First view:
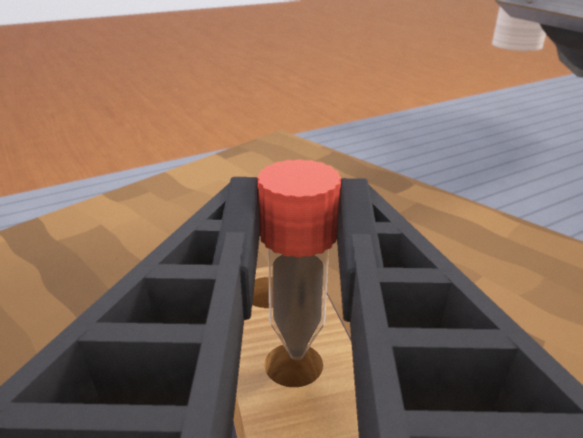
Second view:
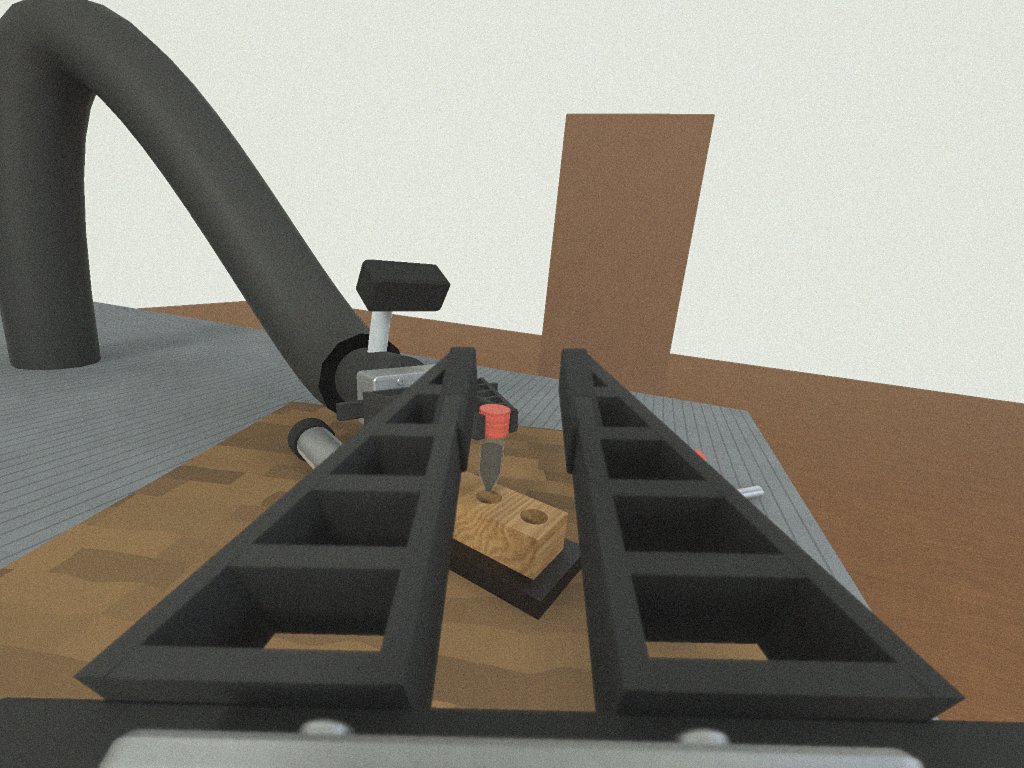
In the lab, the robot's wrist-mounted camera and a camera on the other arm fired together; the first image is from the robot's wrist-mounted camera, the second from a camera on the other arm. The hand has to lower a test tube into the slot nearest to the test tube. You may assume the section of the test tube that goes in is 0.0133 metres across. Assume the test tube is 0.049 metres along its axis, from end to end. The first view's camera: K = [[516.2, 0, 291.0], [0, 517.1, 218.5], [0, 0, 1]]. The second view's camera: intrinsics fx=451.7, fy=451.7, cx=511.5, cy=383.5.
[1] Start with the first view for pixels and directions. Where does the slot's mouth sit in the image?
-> [293, 364]

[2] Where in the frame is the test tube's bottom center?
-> [296, 355]

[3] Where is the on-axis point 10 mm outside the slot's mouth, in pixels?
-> [294, 334]

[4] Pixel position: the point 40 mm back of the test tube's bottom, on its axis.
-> [298, 217]

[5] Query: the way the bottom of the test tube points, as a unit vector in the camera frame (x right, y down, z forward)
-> [0.00, 0.86, 0.51]

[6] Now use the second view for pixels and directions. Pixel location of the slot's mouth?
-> [488, 496]

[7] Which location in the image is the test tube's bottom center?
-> [488, 491]

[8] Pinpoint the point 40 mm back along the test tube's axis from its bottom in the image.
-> [493, 425]

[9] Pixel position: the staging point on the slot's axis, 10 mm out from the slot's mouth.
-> [490, 480]

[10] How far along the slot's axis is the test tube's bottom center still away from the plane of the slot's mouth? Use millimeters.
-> 3 mm

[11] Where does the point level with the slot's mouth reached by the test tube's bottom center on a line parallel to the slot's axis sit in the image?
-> [487, 496]

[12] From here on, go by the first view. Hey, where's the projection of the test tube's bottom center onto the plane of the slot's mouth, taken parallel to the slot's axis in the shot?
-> [296, 365]

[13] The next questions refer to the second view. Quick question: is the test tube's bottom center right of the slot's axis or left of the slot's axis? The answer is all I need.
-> left

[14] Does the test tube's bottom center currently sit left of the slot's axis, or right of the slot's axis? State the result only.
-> left

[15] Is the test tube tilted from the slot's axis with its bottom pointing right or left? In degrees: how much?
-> 0 degrees

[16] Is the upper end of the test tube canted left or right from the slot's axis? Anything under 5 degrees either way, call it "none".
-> none
